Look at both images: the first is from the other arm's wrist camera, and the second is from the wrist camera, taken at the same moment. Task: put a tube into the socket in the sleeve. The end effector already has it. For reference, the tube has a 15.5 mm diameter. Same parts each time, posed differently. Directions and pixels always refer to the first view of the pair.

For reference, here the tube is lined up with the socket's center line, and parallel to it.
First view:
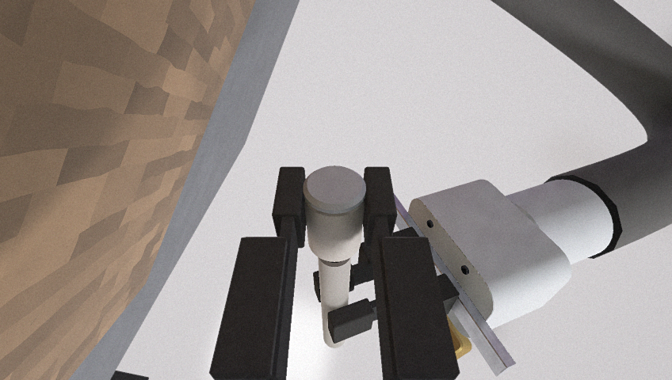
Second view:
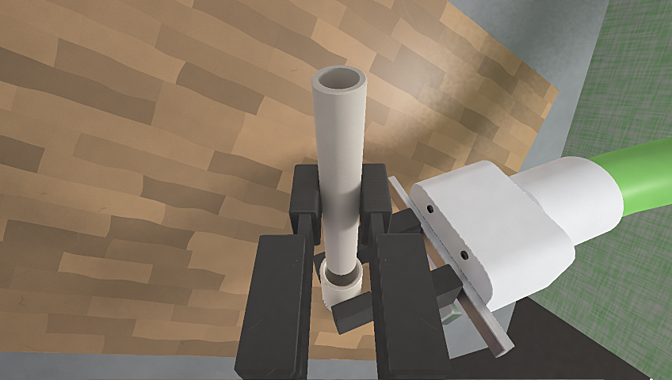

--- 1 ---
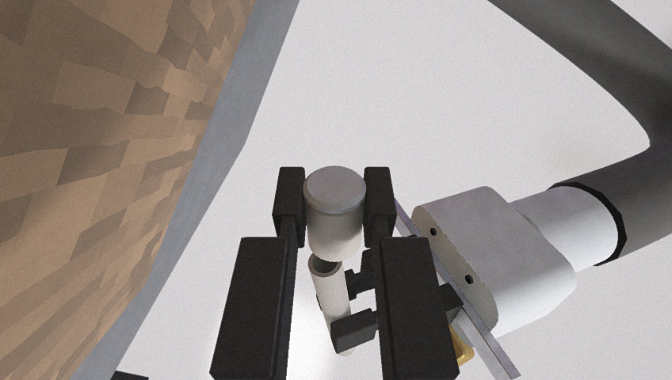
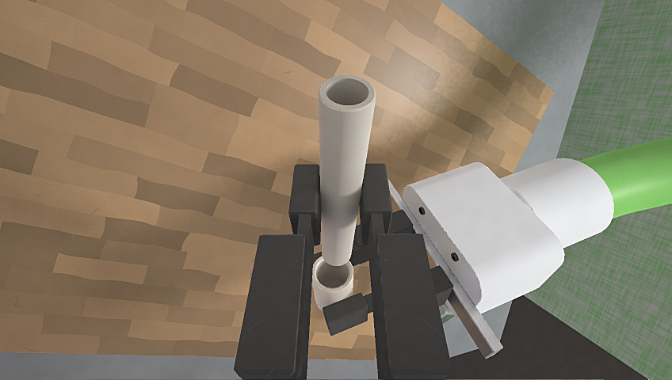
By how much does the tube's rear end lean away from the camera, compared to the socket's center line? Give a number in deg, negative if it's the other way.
0
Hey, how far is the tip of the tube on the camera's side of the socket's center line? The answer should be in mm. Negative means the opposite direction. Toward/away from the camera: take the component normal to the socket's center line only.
+4.1
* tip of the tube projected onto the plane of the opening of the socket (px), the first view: [324, 247]

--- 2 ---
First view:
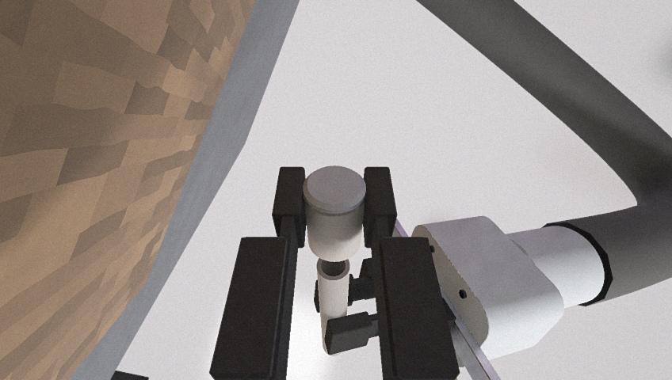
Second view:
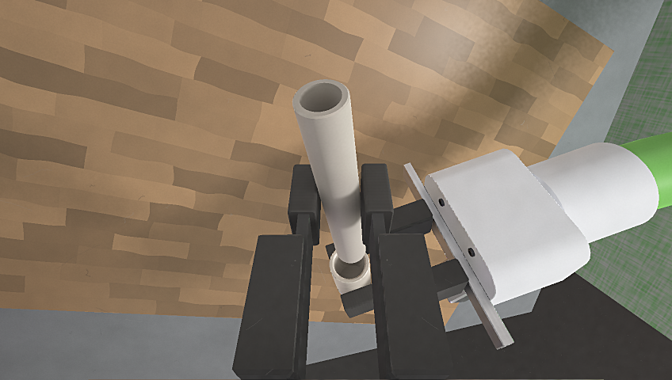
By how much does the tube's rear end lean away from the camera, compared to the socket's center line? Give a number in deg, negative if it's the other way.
0
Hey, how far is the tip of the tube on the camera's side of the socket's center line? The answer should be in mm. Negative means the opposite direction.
+2.6
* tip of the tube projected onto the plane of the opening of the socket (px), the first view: [333, 244]

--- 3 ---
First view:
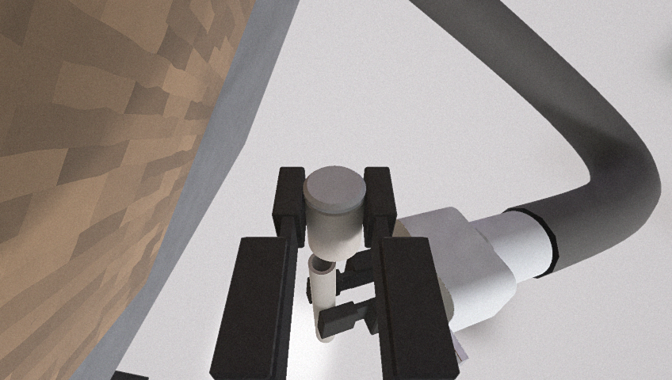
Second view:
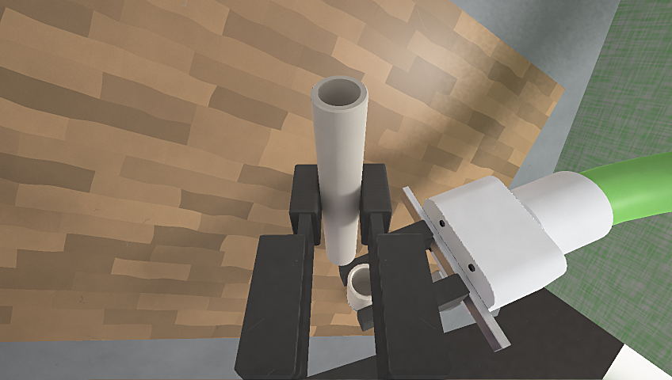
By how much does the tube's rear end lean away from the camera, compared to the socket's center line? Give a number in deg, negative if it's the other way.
0
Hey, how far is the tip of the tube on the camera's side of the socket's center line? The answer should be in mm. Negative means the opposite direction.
-14.0
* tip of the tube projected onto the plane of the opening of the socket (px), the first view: [319, 215]

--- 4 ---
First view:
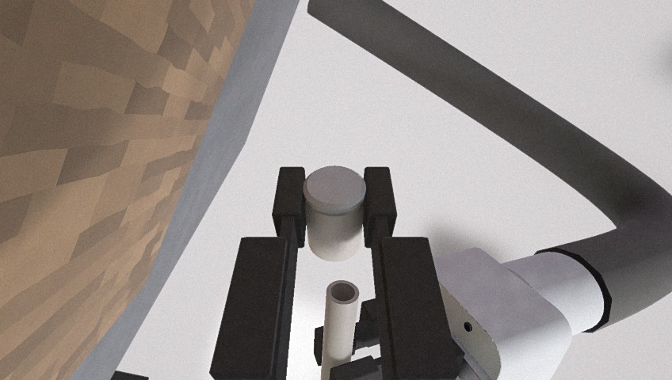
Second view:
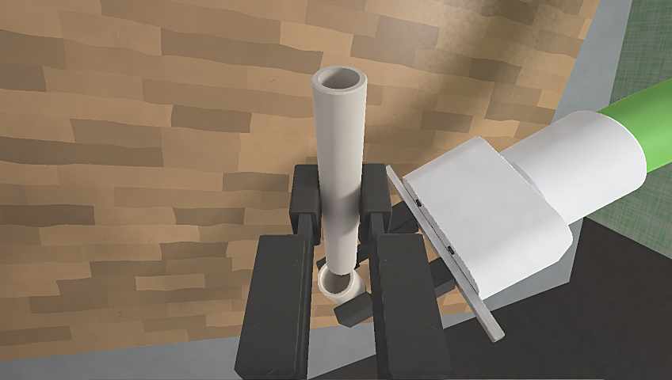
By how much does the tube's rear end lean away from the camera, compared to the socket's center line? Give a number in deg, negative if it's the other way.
-19
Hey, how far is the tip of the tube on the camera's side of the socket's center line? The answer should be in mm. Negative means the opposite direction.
+10.5
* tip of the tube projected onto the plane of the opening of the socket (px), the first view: [343, 260]
